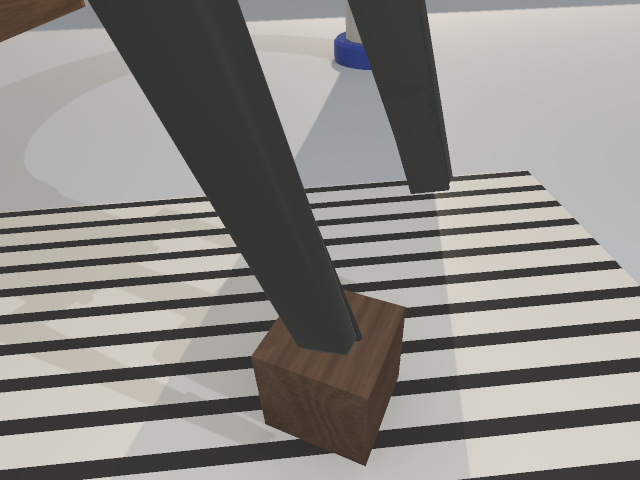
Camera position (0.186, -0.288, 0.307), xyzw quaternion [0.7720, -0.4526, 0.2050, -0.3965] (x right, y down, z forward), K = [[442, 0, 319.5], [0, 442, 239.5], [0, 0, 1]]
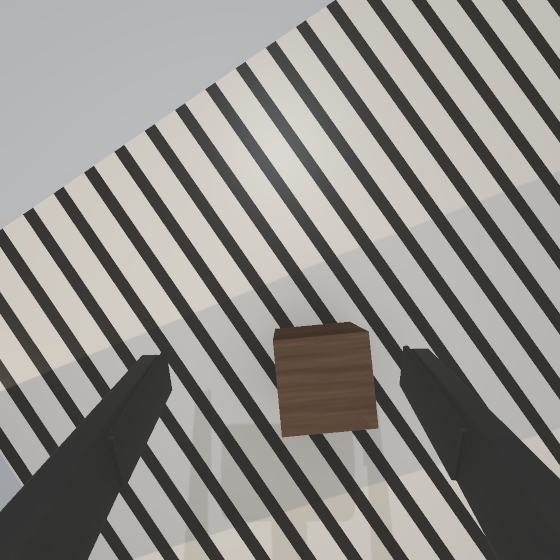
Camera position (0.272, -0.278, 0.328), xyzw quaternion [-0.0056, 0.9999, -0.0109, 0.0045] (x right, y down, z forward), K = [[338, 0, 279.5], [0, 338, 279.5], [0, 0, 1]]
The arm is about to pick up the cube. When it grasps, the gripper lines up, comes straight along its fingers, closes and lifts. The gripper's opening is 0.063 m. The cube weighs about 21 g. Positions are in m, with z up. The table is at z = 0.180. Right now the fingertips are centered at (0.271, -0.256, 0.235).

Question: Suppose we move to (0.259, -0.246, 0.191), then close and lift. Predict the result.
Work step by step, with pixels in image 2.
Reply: Open fingertips: (237, 369) and (394, 365)
Their height above the table: 0.011 m
Way in: clear.
The fingers overlap it by 0.026 m from their tips.
Width at the pads: 0.032 m
Once gripped, the pads press on it head-on.
Weight: about 21 g
Center of mass: (320, 372)
The pads can hold that.
Answer: It's held firmly, and lifts cleanly.
